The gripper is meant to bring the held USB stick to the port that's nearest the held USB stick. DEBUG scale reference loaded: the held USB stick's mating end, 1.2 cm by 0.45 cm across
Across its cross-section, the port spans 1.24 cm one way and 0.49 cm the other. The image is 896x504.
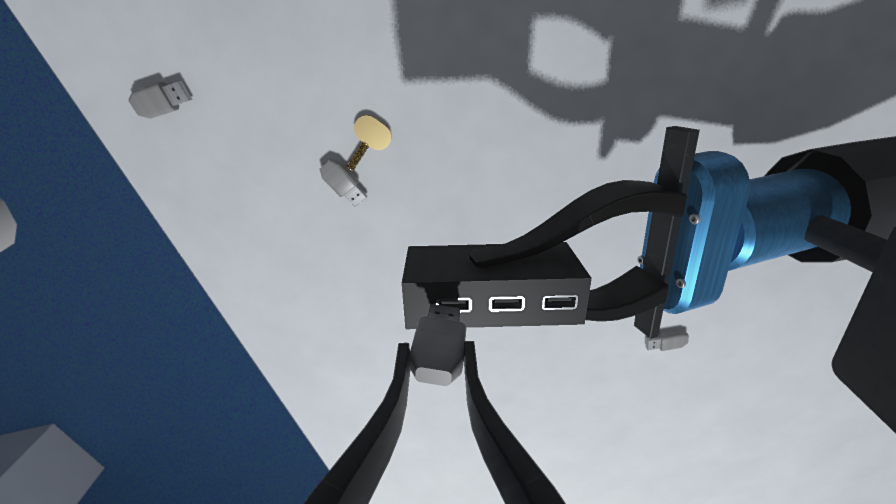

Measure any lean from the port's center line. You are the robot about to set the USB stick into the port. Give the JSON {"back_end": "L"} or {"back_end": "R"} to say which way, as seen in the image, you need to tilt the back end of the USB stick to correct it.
{"back_end": "R"}

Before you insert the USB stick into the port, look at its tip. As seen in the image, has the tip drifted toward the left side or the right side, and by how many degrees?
The right side, 6 degrees

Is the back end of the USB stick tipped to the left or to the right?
left

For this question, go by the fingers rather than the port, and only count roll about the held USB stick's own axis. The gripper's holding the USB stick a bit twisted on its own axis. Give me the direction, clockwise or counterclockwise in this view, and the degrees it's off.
Clockwise, 8°

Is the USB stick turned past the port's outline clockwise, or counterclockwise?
clockwise

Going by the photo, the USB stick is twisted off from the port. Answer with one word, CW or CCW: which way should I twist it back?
CCW

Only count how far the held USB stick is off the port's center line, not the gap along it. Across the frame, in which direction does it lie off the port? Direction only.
left

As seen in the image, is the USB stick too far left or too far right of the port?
Too far left
